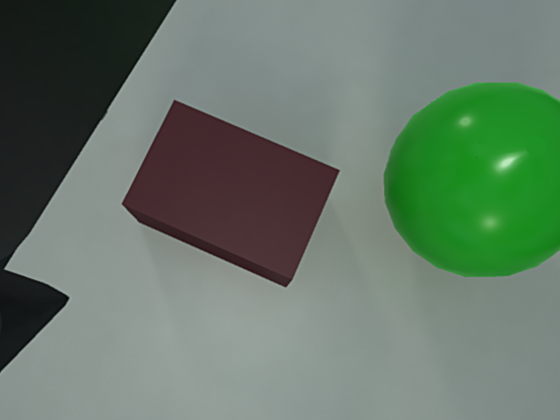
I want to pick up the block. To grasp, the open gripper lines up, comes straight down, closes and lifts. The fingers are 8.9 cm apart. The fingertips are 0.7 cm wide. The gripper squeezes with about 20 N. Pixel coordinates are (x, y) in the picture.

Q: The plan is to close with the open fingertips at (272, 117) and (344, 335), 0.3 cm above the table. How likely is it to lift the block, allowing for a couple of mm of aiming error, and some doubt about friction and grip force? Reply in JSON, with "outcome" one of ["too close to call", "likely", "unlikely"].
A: {"outcome": "unlikely"}
